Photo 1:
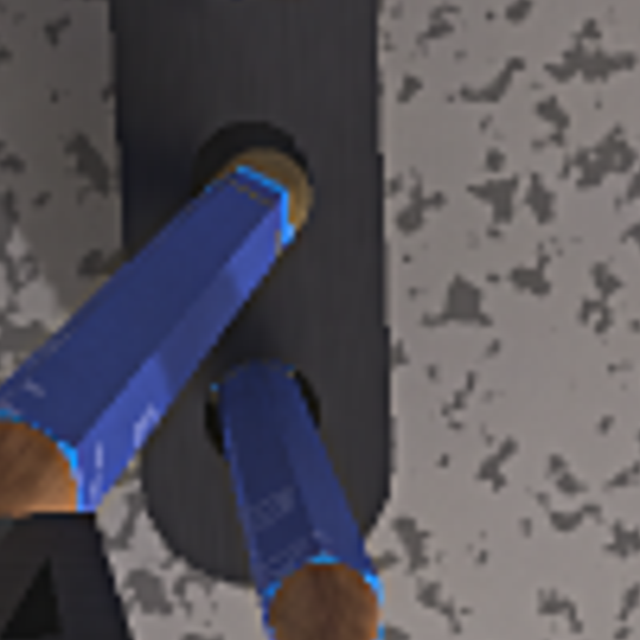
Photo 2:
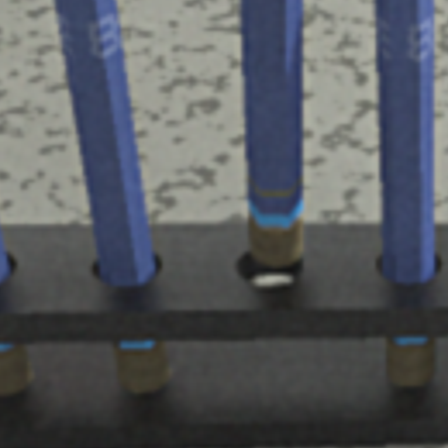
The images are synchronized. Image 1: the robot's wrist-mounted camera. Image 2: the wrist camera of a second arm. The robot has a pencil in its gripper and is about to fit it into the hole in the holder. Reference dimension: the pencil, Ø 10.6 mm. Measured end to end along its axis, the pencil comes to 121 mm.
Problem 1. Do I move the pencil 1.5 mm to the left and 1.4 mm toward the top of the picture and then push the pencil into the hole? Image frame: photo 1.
Not yet. Tilt the pencil's rear end 13.4 degrees to the right and 4.0 degrees toward the top of the picture, pivoting on its leading end. Then make that move, and push it straight in.
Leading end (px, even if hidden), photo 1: [265, 194]
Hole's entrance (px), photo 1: [250, 179]
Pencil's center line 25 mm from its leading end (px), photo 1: [224, 240]
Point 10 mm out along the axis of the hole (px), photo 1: [256, 189]
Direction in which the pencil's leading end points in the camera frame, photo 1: [0.12, -0.37, 0.92]
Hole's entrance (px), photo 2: [269, 265]
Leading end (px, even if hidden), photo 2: [276, 249]
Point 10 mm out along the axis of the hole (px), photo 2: [266, 223]
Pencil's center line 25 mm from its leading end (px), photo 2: [274, 161]
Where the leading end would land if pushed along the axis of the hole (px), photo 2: [277, 261]
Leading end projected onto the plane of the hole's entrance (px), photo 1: [263, 191]

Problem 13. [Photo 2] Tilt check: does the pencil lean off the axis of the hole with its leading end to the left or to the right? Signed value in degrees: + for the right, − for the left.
-2.3

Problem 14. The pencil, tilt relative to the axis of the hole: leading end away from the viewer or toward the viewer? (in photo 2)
Away

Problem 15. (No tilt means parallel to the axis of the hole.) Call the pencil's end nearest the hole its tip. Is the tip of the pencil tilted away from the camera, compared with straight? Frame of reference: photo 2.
Yes
